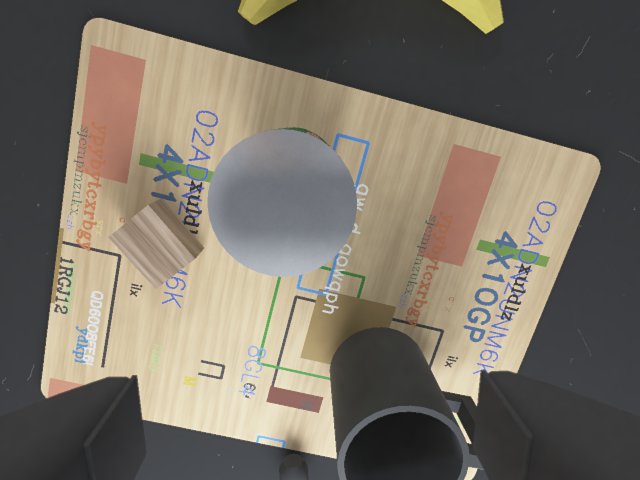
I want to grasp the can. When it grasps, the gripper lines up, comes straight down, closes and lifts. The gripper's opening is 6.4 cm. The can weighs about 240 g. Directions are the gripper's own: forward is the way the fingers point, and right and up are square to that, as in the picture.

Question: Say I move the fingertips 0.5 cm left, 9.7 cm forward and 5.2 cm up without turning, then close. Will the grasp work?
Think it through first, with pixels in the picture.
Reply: Open fingertips: [208, 128] and [379, 128]
Their height above the table: 11.8 cm
Way in: clear.
The fingers overlap it by 1.6 cm from their tips.
They meet a corner or a slope.
That's too steep for friction to hold.
Answer: No.

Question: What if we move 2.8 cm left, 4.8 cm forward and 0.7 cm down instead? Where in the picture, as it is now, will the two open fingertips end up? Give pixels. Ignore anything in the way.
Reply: [107, 334] and [322, 331]

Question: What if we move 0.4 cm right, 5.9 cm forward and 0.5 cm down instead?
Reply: [221, 312] and [419, 310]

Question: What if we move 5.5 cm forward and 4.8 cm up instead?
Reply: [196, 146] and [420, 145]
